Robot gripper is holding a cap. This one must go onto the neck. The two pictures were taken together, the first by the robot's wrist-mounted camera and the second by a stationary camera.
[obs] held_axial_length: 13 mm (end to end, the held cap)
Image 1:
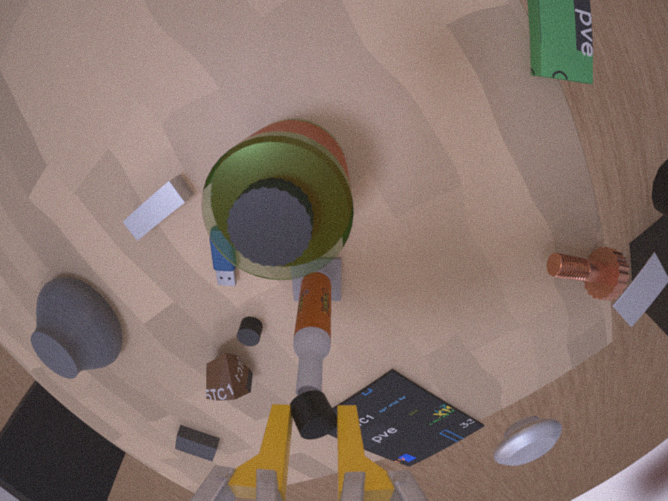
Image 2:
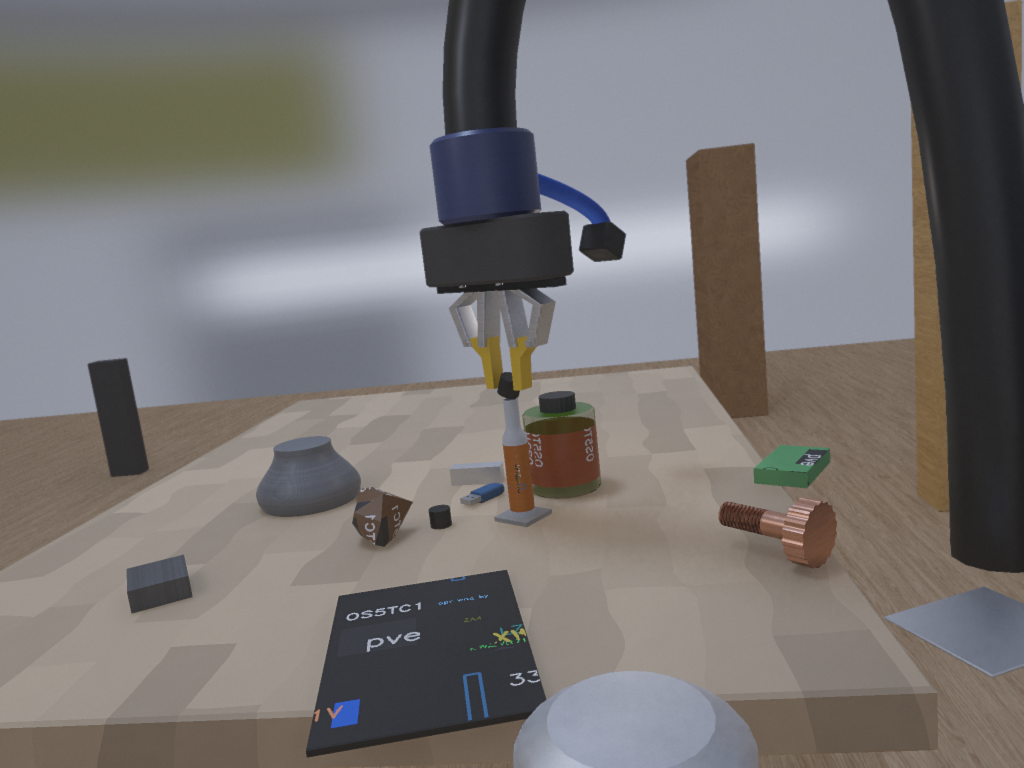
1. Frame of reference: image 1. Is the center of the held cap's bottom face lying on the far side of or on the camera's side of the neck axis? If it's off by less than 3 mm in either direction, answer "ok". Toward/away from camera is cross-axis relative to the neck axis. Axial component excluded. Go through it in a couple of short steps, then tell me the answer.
Image 1: leading end at [307, 402], neck at [308, 393]
Image 2: leading end at [508, 393], neck at [510, 398]
Let g be the gap along the axis, d the offset away from image 1's camera, and s the offset to the right in image 1
s ≈ -0.3 mm
In image 1 it looks 4.1 mm out along the axis: 0.79 g + 0.62 d = 4.1
In image 2 it looks 3.9 mm out along the axis: 0.98 g - 0.13 d - 0.14 s = 3.9
Solving: g = 4.1 mm, d = 1.4 mm
Final answer: ok
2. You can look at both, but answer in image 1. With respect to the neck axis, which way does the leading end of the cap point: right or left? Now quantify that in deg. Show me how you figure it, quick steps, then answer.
Leading end at [307, 402]
10 mm back along its center line: [316, 421]
If it were straight, that would be at [306, 422]
The difference has a component of 10.2 px right
At about 2.57 px/mm, that's 10.2 / 2.57 = 4.0 mm
Its back end leans asin(4.0 / 10) = 24° that way, so its leading end points left
Final answer: 24° left
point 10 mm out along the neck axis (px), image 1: [307, 412]
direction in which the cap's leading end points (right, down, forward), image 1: [-0.40, -0.43, 0.81]
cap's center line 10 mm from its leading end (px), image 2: [510, 381]
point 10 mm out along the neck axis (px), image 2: [508, 385]
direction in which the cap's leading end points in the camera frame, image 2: [-0.20, 0.88, 0.43]
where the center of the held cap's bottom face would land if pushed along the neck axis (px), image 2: [508, 399]
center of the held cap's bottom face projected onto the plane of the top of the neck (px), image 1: [307, 395]
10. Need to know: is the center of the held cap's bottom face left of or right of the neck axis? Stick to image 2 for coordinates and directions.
left
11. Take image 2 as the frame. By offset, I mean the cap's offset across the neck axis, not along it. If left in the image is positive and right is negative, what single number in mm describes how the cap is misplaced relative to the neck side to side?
+1.2 mm
